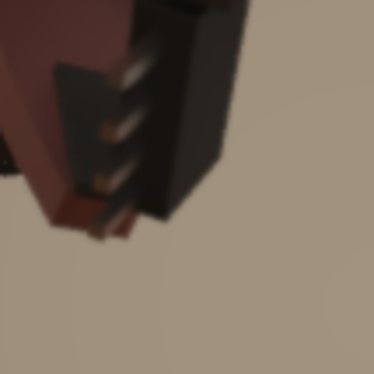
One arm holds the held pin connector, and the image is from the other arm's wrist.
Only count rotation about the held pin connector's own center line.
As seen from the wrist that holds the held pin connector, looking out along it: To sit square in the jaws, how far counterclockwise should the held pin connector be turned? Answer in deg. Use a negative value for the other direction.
13.5
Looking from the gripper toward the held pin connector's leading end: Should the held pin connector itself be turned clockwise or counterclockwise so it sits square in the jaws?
counterclockwise
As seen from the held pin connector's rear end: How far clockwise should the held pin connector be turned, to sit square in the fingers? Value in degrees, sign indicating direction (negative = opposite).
-13.5
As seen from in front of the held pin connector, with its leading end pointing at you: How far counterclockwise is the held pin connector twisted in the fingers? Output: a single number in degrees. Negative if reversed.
13.5
